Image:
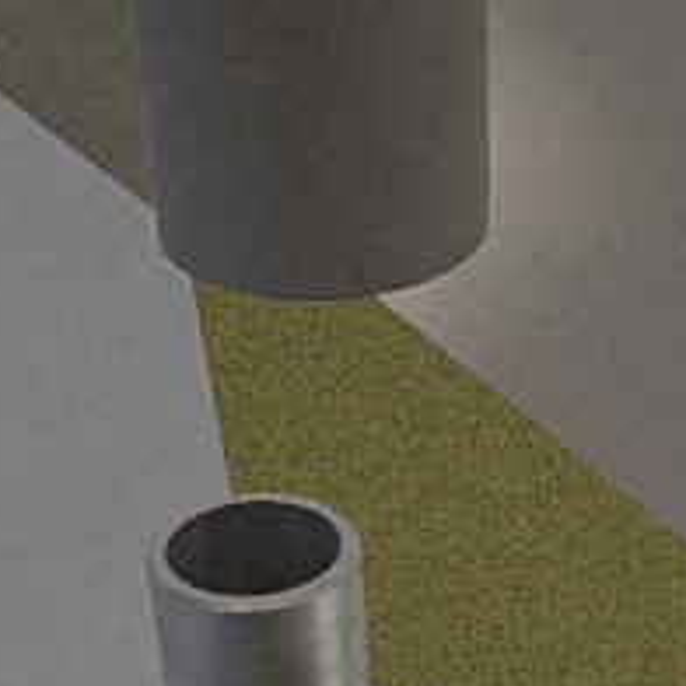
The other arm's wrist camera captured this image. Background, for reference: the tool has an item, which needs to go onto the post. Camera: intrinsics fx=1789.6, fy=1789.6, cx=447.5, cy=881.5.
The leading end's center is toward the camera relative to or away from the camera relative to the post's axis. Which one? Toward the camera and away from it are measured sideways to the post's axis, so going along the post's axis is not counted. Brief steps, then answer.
Leading end at (324, 231), post at (253, 546)
Gap along the axis ≈ 19.1 mm
Pushed straight on, it lands at (345, 556)
Its miss has a component of 16.4 px toward the camera
Scale that way ≈ 9.39 px/mm
Offset = 16.4 / 9.39 = 1.7 mm
=> toward
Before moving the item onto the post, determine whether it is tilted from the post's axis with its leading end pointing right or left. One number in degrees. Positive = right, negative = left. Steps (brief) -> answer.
Leading end at (324, 231)
10 mm back along its center line: (310, 20)
If it were straight, that would be at (310, 20)
The difference has a component of 0.0 px right
At about 21.54 px/mm, that's 0.0 / 21.54 = 0.0 mm
Its rear end leans asin(0.0 / 10) = 0° that way
=> 0
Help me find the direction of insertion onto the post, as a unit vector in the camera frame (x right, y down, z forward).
[0.02, 0.73, 0.68]
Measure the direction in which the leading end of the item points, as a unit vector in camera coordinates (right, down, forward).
[0.02, 0.73, 0.68]
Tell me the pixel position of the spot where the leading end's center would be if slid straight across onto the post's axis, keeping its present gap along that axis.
(219, 223)
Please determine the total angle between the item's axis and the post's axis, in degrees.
0
